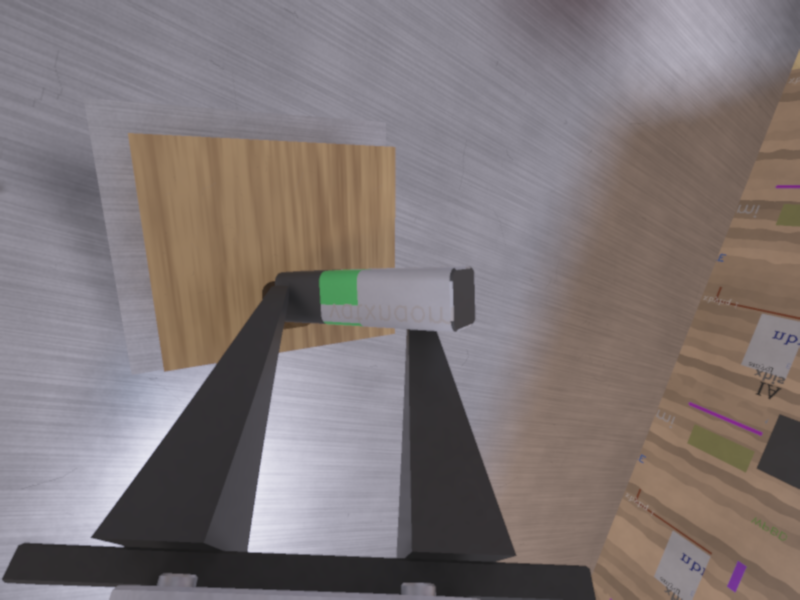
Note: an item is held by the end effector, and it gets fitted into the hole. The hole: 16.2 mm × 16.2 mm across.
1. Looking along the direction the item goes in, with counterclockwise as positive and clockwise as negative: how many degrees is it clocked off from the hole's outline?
-4°

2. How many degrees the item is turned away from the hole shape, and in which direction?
4° clockwise

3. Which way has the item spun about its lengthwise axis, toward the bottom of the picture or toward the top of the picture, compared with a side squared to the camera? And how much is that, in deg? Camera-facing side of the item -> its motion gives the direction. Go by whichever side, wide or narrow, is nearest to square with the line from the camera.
Down, 6°

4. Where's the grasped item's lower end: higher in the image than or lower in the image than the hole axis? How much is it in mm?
Higher, 5 mm

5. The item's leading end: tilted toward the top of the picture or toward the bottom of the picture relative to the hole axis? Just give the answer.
Down

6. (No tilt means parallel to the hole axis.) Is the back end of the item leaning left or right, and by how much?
Right, 32°

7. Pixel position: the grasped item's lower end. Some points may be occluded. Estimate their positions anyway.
[293, 295]

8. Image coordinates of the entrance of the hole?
[289, 304]

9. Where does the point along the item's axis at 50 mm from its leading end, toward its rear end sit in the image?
[445, 297]

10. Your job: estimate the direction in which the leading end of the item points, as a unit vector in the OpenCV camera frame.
[-0.85, -0.02, 0.52]

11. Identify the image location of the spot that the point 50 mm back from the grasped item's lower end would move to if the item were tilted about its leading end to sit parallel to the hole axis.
[352, 351]

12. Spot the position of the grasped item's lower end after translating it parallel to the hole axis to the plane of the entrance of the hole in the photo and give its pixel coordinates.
[287, 289]
